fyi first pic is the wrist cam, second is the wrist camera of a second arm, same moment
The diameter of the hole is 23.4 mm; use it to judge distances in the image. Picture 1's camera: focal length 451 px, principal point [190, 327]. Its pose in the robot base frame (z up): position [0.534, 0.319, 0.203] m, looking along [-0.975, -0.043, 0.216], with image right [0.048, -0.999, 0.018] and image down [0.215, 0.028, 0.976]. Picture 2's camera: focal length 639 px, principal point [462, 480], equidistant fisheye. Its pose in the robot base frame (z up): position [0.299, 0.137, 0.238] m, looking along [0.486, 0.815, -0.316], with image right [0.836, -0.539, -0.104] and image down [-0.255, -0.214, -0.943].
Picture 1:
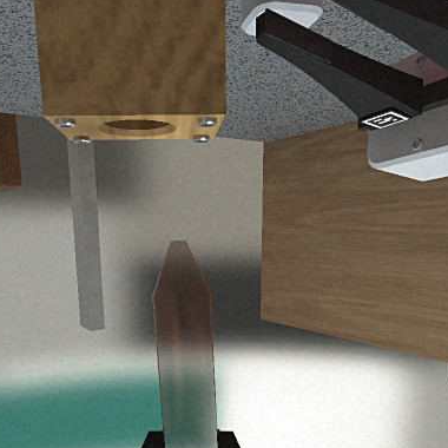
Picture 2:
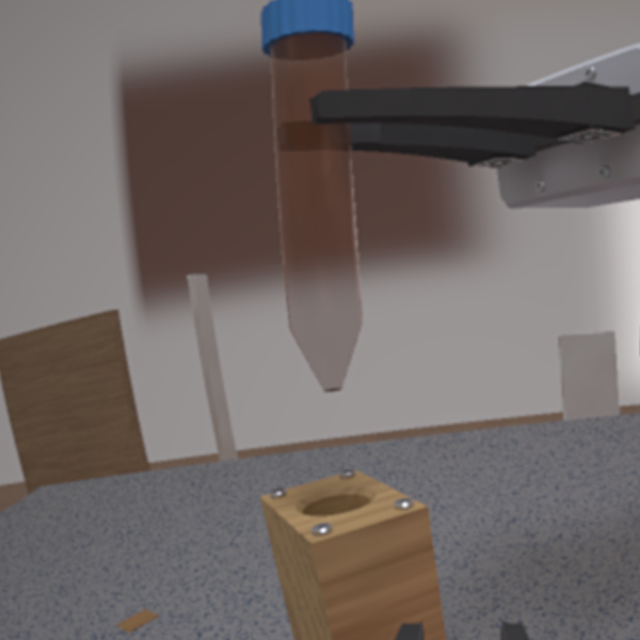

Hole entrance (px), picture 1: [137, 128]
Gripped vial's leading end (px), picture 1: [178, 240]
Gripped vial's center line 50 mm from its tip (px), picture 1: [186, 371]
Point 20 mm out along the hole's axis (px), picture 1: [139, 188]
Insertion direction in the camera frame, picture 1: [-0.02, -0.98, -0.22]
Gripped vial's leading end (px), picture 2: [332, 390]
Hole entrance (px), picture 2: [335, 500]
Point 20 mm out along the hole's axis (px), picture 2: [325, 443]
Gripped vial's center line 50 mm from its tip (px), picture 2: [317, 222]
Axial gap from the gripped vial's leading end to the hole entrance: 38.6 mm
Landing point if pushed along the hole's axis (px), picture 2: [352, 510]
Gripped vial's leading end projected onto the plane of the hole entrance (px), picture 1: [175, 128]
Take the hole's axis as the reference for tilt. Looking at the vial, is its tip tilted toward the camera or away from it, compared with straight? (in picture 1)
away
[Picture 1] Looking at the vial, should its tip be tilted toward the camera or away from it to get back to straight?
toward
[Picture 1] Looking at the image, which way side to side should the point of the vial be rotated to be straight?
Right
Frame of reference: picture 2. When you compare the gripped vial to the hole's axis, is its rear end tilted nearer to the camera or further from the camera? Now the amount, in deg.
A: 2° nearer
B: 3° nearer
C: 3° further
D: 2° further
A
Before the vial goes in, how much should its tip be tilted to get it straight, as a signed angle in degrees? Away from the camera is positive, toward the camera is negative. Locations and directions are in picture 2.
-2°
